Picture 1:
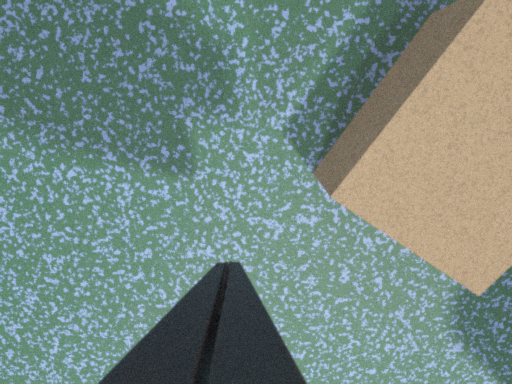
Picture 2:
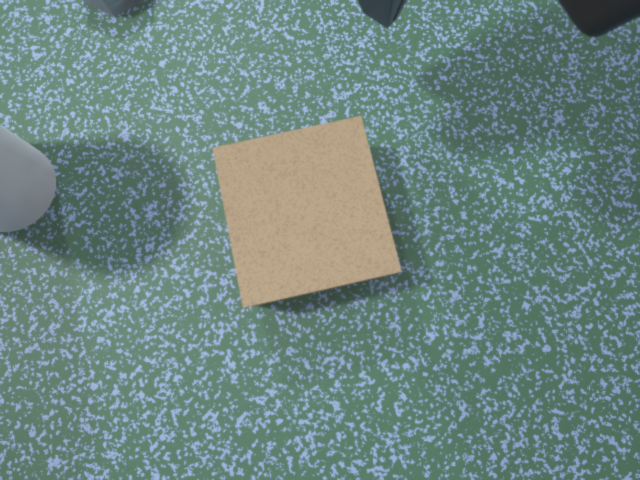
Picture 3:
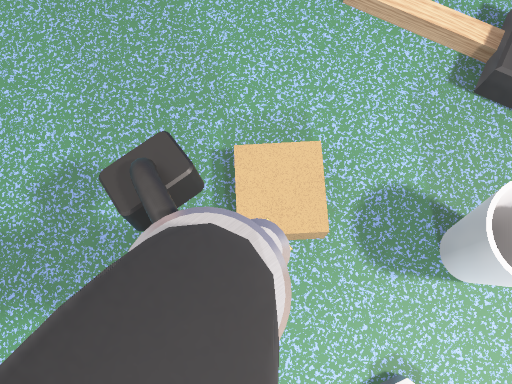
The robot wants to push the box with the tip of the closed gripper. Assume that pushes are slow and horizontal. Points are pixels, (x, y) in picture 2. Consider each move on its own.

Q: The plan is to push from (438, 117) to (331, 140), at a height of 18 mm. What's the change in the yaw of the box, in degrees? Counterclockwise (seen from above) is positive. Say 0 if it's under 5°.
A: 20

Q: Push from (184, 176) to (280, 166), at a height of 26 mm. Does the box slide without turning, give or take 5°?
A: No

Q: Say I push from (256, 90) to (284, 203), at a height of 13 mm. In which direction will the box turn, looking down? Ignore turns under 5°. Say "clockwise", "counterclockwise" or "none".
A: counterclockwise

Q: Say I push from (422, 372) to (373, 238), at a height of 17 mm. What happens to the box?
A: It slides, and turns counterclockwise by about 25° (seen from above).

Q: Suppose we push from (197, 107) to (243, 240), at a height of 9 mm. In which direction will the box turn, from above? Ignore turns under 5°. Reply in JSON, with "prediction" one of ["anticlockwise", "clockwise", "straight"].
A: {"prediction": "anticlockwise"}

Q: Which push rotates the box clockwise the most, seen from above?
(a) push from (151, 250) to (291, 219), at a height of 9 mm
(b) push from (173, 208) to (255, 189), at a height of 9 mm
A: (b)

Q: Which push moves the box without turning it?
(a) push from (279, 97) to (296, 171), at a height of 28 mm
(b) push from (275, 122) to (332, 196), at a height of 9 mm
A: (a)
